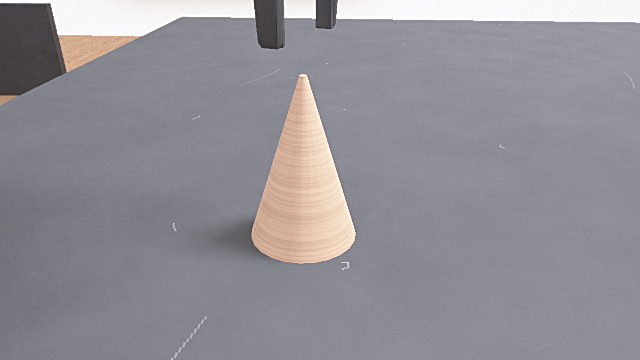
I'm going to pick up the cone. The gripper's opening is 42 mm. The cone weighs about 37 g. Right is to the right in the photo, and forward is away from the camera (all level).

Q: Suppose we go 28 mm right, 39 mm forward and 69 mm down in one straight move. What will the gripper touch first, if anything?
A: The cone
